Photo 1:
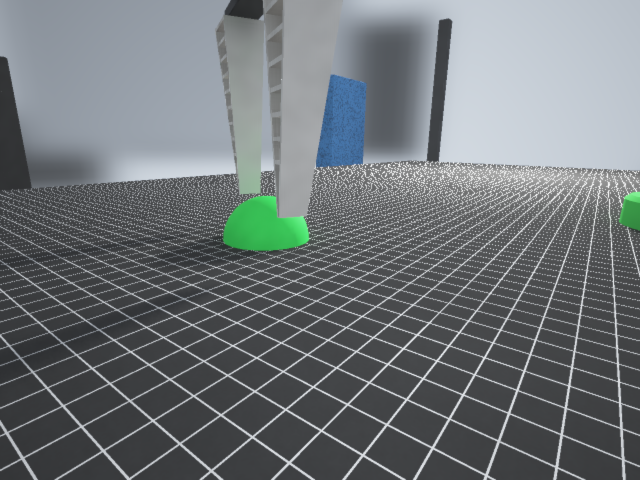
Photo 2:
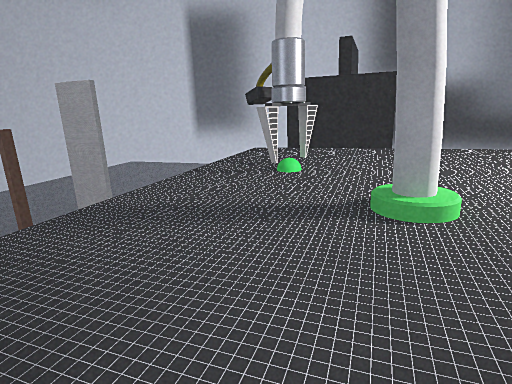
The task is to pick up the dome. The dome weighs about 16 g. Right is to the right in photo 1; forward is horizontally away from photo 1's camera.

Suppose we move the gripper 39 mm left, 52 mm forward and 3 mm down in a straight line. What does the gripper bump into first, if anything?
The dome
